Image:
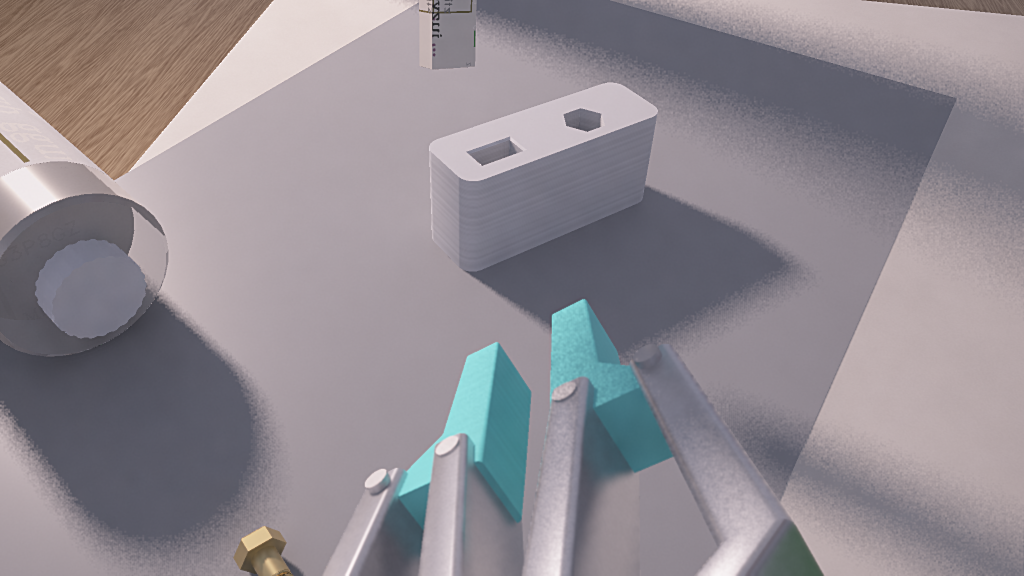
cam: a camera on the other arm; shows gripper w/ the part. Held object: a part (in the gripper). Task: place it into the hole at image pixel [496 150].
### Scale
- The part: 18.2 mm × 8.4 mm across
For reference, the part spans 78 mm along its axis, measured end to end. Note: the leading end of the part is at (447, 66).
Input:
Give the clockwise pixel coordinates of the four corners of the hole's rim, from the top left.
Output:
(468, 152), (509, 137), (523, 149), (482, 164)

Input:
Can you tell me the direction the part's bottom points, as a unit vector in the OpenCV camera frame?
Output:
[-0.04, 0.92, 0.39]

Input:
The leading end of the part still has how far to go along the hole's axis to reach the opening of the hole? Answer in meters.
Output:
0.0369 m

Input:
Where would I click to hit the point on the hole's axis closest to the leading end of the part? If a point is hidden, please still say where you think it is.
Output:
(499, 64)

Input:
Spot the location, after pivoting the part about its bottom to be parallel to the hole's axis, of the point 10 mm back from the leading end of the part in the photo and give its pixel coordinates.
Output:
(447, 40)

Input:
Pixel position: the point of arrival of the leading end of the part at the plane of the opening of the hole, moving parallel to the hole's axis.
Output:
(448, 153)

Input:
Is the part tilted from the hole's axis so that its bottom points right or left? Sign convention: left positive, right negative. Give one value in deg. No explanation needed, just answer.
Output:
1

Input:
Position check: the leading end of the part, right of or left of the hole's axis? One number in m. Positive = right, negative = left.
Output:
-0.0185

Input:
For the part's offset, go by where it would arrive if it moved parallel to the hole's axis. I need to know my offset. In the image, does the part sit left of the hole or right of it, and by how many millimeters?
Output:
Left of it, 18.5 mm

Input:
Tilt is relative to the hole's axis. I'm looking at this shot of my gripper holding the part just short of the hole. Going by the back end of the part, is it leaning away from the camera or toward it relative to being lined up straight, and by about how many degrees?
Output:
Away from the camera, 20°

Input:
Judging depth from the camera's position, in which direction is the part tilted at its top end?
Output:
Away from the camera's position

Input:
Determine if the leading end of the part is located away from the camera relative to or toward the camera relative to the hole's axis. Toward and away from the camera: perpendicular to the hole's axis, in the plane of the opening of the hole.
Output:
Toward

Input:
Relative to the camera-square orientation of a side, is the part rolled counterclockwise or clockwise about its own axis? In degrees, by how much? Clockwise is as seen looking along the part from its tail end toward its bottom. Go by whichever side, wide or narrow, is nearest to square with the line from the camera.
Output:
Counterclockwise, 32°

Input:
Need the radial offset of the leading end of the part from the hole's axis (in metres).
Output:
0.0187 m
